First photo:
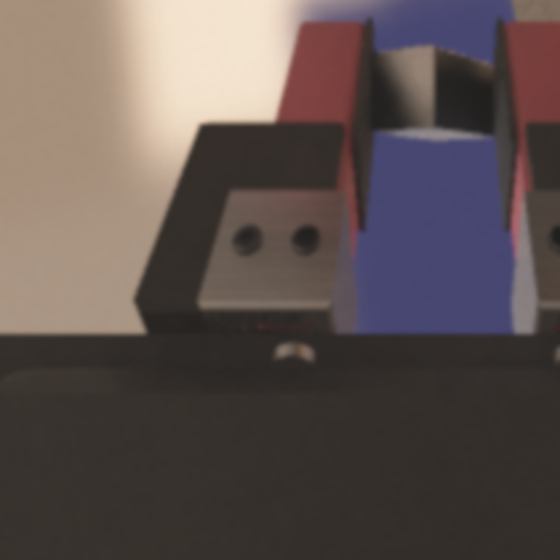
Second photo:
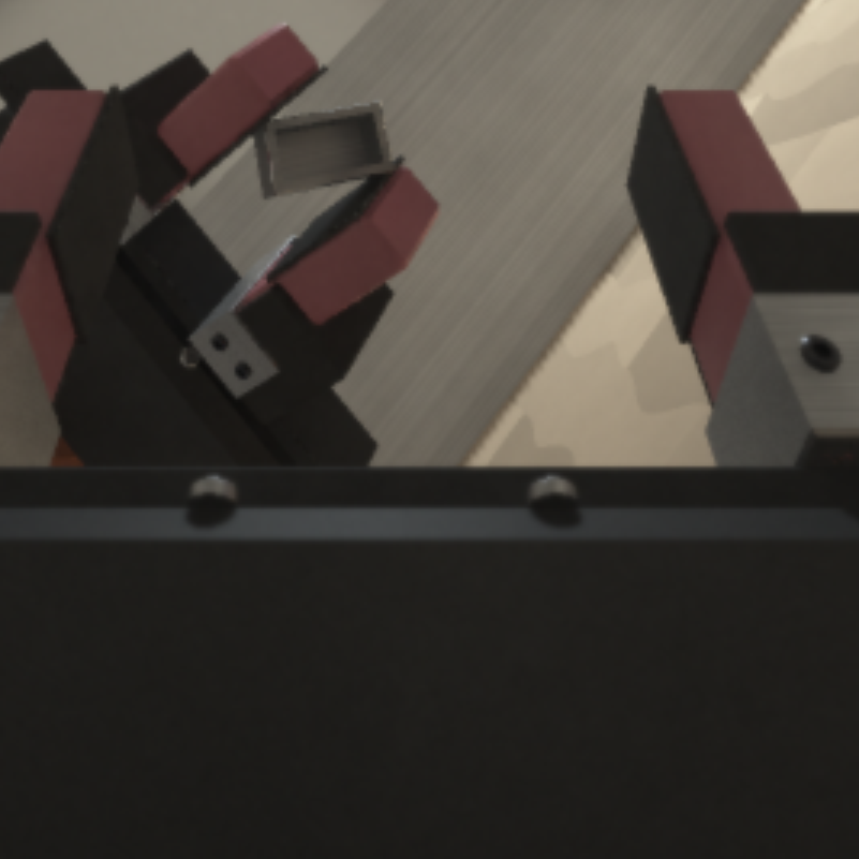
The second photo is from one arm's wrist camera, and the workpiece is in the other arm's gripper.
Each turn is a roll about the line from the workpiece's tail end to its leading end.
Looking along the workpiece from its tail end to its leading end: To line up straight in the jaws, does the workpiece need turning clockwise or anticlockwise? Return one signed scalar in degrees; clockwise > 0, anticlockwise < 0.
31
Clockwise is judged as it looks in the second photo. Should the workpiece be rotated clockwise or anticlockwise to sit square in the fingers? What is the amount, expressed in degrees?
anticlockwise, 31 degrees
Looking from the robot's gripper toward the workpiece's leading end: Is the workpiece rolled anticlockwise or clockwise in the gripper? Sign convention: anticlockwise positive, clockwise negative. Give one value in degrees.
31
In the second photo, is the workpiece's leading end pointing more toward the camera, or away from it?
toward
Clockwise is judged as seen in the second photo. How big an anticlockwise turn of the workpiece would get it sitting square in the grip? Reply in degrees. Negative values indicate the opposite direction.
31
